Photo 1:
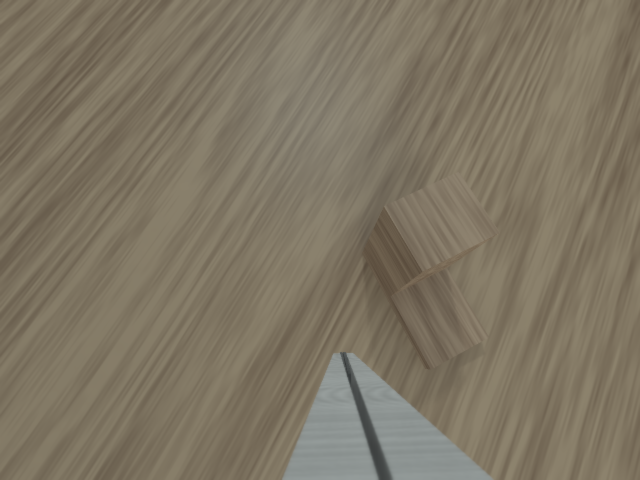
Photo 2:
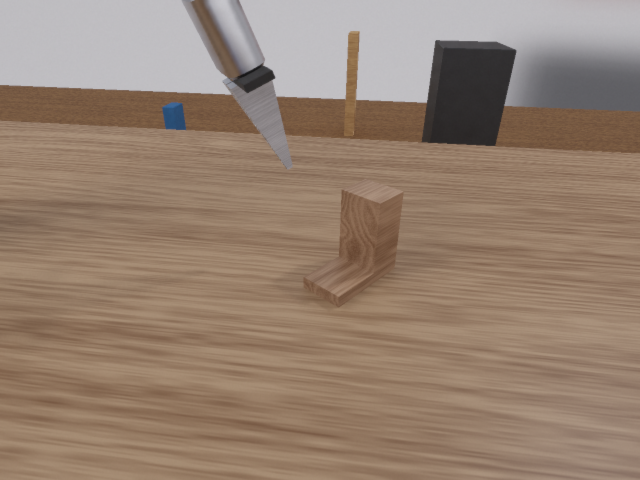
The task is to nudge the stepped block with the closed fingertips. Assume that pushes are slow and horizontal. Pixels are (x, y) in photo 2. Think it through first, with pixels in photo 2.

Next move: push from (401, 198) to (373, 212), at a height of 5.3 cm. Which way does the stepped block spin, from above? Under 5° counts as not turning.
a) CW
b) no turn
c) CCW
Center of mass: (364, 238)
The line of the push goes through the center of mass.
That leaves almost no lever to turn it.
Answer: b
